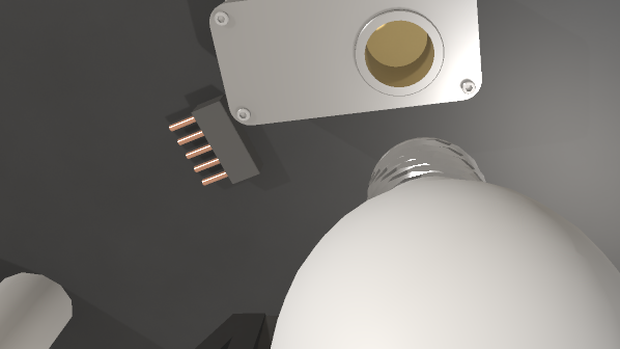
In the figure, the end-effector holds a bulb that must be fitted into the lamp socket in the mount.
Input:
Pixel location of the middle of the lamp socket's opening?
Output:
[399, 54]

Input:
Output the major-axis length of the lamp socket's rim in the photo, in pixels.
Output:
70 px

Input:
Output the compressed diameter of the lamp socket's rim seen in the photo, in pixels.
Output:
66 px

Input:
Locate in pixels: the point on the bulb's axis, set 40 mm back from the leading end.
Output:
[444, 299]

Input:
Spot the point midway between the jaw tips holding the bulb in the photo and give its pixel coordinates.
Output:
[447, 333]

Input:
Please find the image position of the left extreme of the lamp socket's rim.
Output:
[365, 60]

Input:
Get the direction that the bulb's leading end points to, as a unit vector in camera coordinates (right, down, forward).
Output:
[0.05, -0.13, 0.99]

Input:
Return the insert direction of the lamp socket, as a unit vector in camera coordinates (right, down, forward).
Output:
[0.01, -0.31, 0.95]

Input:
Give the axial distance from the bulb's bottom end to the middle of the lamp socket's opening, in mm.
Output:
87 mm

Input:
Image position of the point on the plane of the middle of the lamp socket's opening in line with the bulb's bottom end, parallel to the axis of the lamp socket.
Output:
[402, 67]

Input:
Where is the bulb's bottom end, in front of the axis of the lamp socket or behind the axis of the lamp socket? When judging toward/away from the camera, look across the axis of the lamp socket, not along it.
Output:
behind

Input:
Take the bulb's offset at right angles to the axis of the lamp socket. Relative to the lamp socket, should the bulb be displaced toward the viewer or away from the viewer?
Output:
Toward the viewer

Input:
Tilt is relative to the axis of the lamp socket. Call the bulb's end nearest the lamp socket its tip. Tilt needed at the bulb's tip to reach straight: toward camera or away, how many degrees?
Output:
Toward, 11°

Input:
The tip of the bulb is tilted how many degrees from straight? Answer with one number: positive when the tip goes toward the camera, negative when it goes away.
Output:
-11°
